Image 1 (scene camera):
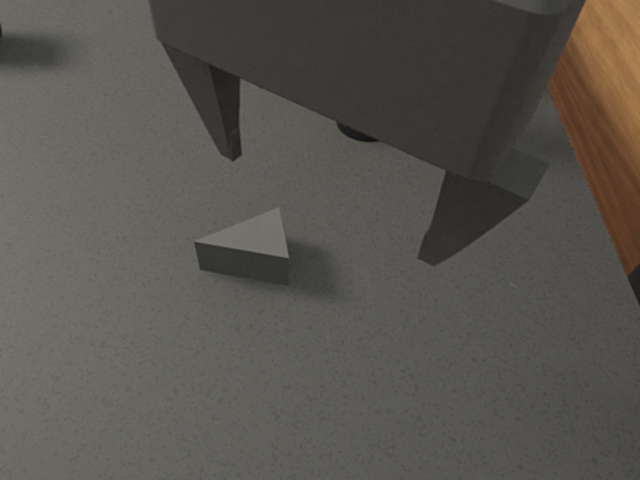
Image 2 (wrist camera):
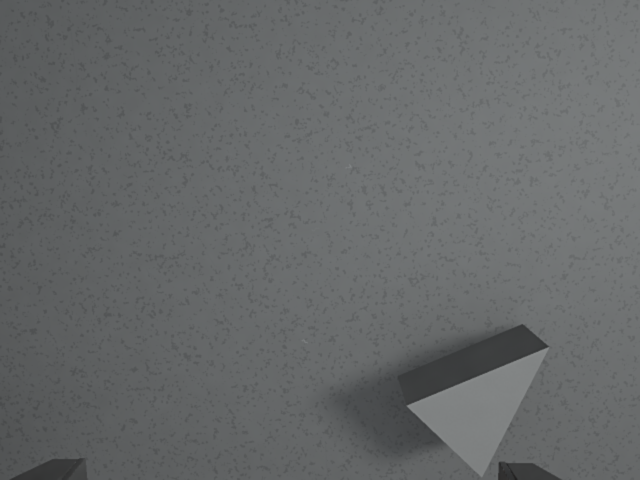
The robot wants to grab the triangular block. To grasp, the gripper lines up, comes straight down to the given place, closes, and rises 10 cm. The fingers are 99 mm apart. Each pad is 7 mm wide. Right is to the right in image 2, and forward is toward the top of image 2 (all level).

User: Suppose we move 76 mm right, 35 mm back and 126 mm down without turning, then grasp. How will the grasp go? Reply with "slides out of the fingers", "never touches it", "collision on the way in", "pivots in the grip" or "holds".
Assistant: holds

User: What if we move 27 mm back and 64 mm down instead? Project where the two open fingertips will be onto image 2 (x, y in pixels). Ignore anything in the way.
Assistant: [170, 438] and [440, 440]

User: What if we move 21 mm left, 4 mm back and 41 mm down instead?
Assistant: [80, 408] and [390, 410]

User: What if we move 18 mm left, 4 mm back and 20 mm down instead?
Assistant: [56, 440] and [407, 442]

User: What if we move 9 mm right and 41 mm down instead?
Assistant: [173, 397] and [486, 398]

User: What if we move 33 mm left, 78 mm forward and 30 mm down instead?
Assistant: [2, 147] and [358, 145]

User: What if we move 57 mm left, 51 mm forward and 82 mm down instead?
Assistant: [30, 221] and [287, 220]

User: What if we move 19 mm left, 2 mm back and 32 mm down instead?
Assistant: [73, 415] and [400, 417]
